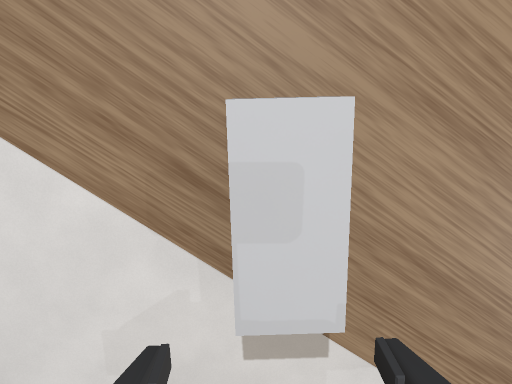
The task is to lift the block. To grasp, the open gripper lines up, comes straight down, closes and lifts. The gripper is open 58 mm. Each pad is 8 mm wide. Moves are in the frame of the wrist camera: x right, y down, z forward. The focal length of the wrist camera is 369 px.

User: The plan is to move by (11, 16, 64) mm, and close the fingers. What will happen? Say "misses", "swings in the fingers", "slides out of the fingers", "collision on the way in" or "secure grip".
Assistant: misses

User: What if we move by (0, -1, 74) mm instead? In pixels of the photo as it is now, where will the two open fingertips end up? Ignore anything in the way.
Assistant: (206, 284) and (325, 281)

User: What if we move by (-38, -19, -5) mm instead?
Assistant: (25, 292) and (239, 286)

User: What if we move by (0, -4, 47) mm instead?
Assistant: (197, 294) and (337, 290)

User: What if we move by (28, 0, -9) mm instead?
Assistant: (268, 370) and (490, 363)

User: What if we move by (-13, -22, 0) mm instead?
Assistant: (125, 278) and (329, 272)

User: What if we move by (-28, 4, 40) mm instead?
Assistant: (121, 320) and (269, 315)

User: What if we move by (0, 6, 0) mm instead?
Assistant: (170, 377) and (374, 370)
